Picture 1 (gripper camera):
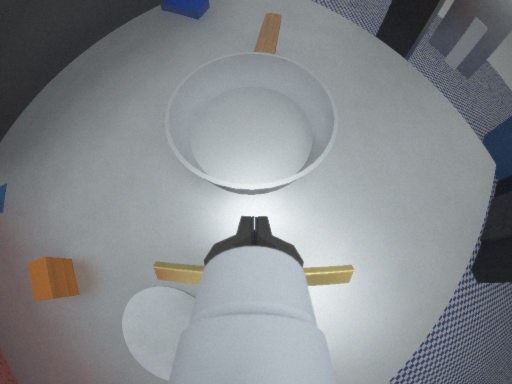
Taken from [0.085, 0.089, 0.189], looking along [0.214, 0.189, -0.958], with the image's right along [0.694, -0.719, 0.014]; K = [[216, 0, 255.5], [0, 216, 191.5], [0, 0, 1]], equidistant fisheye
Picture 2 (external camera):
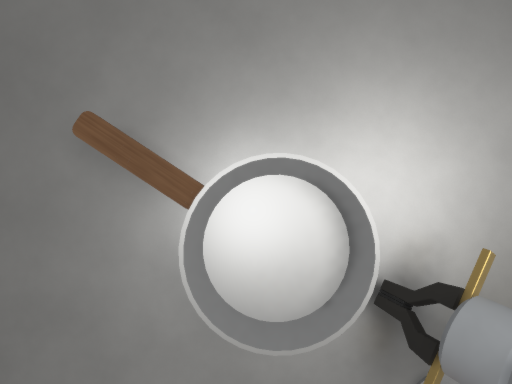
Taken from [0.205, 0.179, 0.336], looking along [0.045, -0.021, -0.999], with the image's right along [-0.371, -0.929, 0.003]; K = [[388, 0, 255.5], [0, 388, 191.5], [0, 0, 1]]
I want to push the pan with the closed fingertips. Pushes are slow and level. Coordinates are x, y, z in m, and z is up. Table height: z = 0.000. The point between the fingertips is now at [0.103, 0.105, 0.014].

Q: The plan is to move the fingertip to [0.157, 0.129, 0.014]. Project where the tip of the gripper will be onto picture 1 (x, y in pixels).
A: [276, 162]

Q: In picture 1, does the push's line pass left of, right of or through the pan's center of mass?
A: Right of it

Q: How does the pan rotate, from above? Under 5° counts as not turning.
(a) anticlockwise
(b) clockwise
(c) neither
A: a

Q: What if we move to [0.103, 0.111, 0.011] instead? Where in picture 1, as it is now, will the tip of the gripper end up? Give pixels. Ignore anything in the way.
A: [249, 220]
